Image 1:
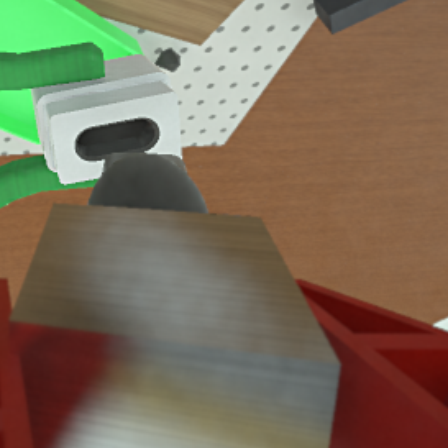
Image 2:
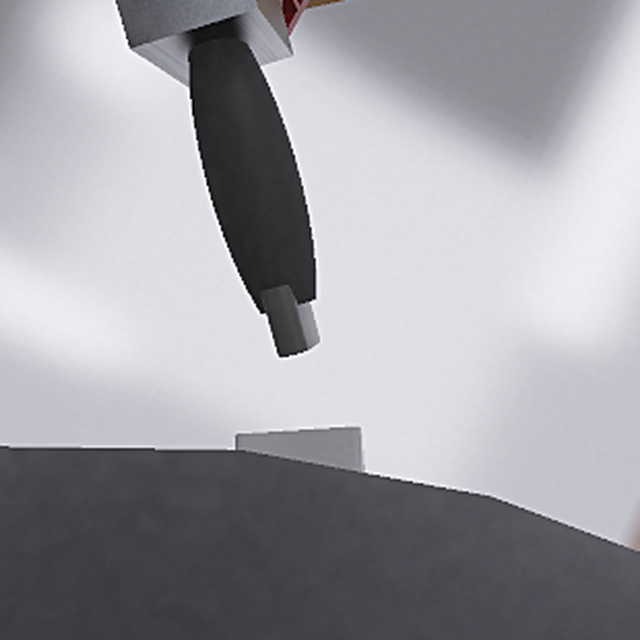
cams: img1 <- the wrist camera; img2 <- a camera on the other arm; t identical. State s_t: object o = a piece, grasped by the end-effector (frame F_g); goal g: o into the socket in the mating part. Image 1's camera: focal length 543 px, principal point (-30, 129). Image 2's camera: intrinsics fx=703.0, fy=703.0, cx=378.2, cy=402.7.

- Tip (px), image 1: (143, 164)
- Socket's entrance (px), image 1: (116, 139)
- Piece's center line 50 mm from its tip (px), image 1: (150, 330)
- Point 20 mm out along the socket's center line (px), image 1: (147, 188)
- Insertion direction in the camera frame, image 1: [-0.01, -0.38, 0.92]
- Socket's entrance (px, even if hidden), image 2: (306, 434)
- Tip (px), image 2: (300, 349)
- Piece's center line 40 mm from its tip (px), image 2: (221, 60)
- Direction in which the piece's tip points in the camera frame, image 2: [0.25, 0.95, 0.18]
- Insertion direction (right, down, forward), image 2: [0.07, 0.99, -0.08]
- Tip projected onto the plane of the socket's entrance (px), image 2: (305, 434)
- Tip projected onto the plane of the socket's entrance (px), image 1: (125, 137)
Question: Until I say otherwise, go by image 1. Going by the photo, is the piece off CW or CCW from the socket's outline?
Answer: It's off 8° CW.
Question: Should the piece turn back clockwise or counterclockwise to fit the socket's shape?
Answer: counterclockwise
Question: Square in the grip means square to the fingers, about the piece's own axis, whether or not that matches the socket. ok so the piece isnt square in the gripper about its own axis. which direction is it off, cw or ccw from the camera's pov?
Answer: ccw
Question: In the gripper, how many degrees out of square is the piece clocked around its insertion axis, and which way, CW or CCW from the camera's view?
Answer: 2° CCW
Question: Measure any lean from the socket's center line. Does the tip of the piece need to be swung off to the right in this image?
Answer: No.
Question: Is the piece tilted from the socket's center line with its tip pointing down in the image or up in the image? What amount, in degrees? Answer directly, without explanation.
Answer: Down, 7 deg
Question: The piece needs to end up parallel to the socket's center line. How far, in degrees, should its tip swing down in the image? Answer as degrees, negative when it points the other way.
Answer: -7
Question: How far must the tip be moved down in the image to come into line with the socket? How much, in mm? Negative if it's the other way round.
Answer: +0.5
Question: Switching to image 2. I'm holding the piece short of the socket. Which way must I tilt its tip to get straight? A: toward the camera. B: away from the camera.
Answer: A
